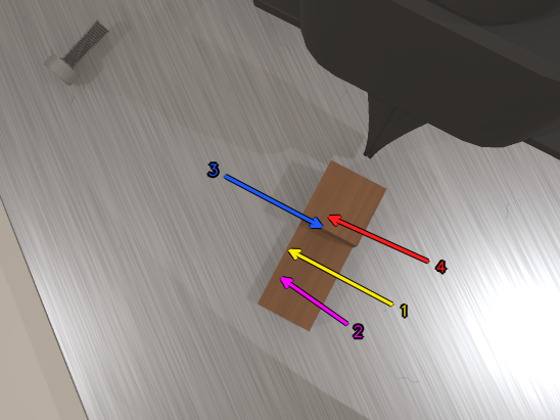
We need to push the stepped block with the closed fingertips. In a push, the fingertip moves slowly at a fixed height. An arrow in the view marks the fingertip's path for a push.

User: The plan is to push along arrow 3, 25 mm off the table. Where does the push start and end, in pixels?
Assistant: From (225, 176) to (320, 226)

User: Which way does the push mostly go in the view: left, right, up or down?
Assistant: right

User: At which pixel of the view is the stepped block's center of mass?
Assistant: (327, 232)

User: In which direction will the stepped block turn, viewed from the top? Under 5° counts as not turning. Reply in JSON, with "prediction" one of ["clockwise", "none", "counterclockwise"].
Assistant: {"prediction": "none"}
